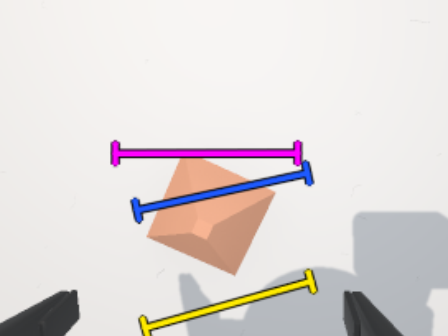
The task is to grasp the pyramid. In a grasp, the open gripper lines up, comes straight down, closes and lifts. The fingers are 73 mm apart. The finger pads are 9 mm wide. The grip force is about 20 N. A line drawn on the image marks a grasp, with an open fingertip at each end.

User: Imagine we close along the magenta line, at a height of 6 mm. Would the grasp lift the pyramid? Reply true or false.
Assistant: false
